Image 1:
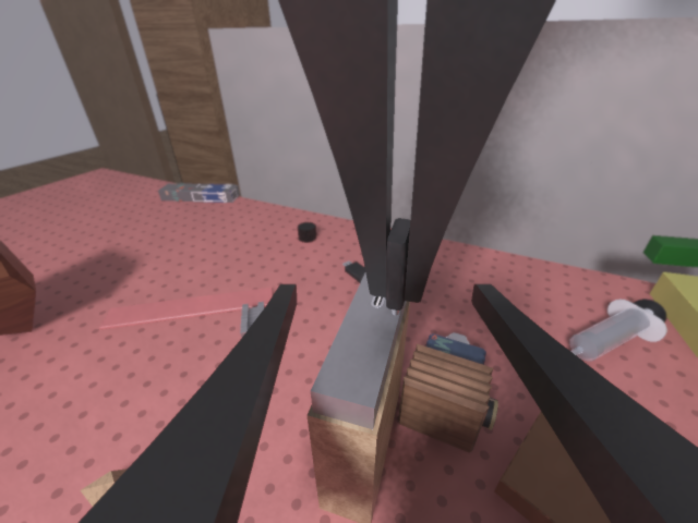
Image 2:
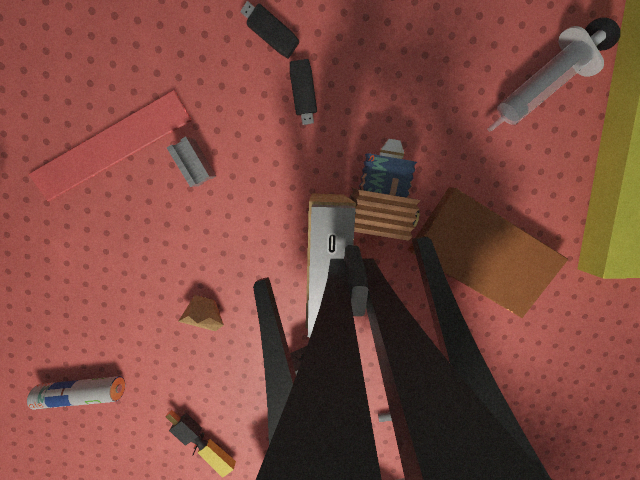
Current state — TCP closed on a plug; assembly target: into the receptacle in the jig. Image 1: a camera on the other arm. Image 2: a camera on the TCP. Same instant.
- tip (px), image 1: (397, 307)
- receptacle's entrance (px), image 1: (378, 299)
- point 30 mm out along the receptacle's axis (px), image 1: (381, 235)
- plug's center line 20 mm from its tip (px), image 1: (398, 272)
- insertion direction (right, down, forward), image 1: [0.01, 0.83, 0.56]
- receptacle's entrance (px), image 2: (332, 243)
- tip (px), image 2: (349, 252)
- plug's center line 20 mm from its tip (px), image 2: (353, 274)
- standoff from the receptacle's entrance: 0.9 mm
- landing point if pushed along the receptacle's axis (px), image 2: (349, 252)
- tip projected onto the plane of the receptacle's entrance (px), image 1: (396, 309)
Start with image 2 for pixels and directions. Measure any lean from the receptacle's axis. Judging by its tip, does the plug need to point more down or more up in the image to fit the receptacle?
down
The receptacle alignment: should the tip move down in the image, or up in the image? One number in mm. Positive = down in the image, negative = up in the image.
-4.1
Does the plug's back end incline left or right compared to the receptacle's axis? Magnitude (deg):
1° left
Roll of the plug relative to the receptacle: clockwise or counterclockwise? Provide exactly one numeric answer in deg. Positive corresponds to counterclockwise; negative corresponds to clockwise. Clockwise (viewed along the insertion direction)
-1
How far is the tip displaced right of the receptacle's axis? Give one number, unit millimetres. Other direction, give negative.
8.2
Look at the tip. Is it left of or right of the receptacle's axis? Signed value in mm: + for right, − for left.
8.2
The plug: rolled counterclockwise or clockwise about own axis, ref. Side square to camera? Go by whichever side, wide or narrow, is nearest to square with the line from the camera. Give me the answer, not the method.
clockwise
